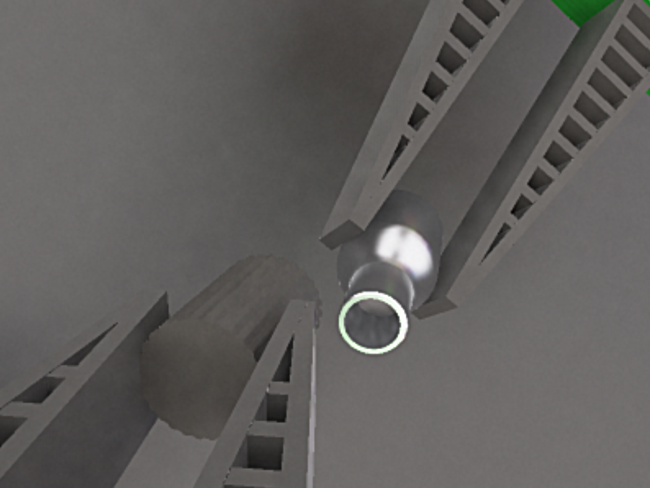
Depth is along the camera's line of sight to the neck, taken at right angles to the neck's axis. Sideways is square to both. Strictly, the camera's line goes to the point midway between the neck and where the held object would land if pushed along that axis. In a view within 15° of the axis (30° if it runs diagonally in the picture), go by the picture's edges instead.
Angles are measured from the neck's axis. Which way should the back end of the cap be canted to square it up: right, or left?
It should be canted right.

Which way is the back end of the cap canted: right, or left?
It's canted left.

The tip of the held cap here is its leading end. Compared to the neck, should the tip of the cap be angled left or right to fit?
Left.

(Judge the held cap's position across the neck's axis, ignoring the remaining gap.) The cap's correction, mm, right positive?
17.5 mm

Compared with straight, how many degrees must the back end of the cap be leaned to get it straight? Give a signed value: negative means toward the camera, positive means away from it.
+2°

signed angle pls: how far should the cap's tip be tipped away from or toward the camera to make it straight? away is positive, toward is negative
-2°
